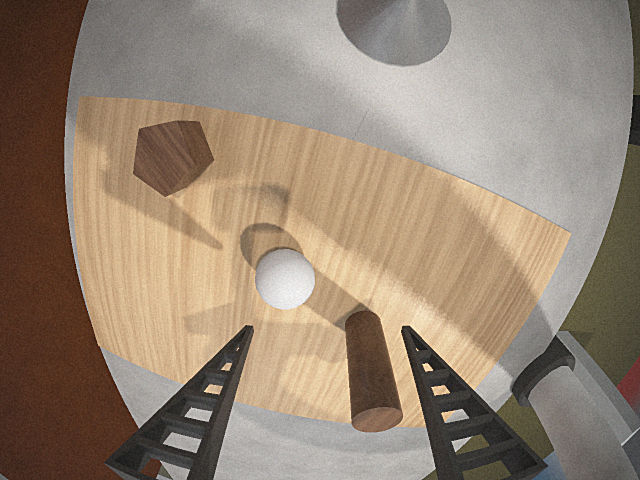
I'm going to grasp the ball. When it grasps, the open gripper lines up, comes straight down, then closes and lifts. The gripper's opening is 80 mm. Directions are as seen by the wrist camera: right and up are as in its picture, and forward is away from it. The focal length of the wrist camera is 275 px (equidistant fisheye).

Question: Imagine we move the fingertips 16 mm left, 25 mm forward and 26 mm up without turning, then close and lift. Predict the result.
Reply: It's held firmly, and lifts cleanly.
